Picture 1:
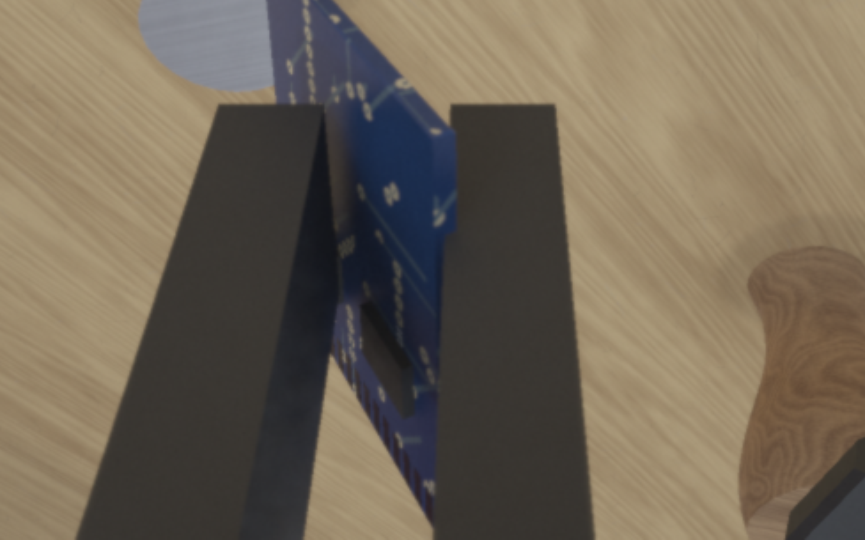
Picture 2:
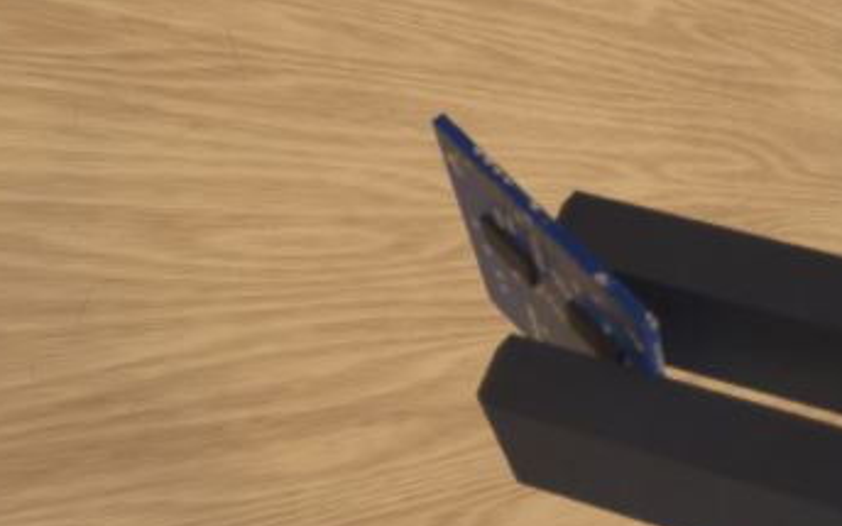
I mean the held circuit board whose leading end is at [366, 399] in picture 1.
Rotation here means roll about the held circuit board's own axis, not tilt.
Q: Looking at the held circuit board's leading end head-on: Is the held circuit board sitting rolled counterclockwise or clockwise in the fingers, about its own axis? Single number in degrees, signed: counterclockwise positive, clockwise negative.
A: -28

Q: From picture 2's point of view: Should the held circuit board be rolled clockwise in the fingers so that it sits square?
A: no

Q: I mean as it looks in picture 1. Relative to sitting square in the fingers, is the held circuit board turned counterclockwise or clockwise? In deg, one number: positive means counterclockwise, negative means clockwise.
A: 28
